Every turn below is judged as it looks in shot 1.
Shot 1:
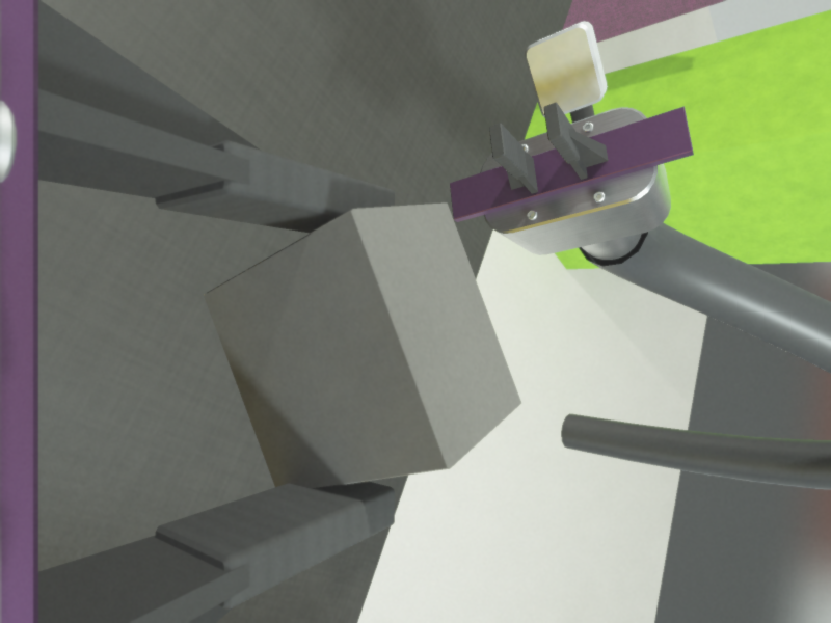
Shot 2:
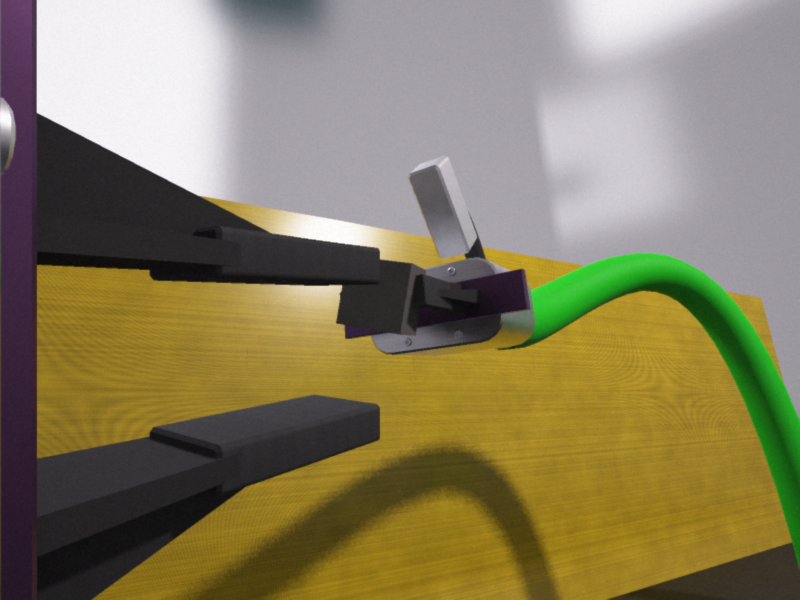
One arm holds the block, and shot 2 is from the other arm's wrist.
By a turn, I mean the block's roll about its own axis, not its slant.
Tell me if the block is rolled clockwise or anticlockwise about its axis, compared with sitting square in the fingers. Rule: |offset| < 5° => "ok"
Anticlockwise

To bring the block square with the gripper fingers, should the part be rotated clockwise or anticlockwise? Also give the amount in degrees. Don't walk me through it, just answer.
17° clockwise
